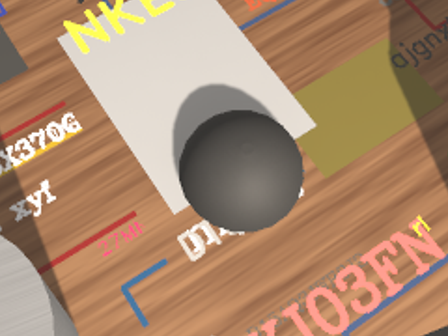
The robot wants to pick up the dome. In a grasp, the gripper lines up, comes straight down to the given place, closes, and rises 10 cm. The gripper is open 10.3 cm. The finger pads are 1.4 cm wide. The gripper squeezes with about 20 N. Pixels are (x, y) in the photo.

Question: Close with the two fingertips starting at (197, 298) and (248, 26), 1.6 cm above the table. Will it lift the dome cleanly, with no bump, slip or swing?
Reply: No
